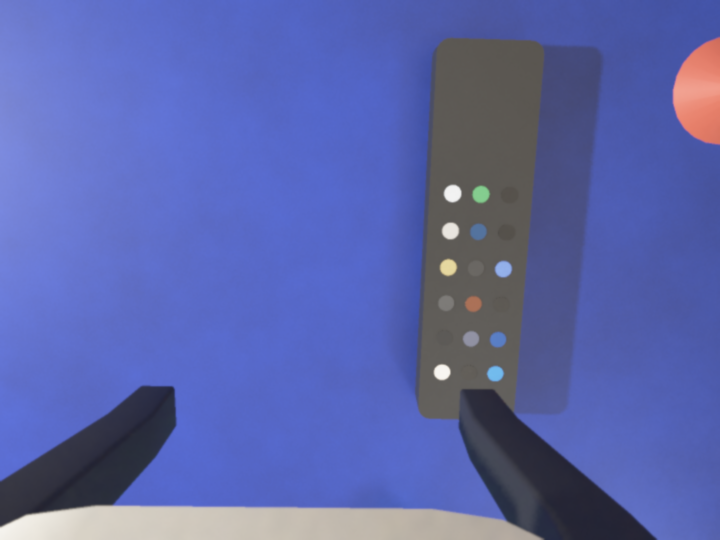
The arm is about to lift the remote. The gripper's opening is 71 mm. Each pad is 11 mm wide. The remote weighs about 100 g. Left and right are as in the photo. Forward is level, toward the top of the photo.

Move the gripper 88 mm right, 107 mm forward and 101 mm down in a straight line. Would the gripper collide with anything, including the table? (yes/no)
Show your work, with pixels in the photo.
Path of the gripper's tip: (317, 408) to (568, 26)
Height above the table: 139 mm to 39 mm
Nothing is in the way.
Answer: no
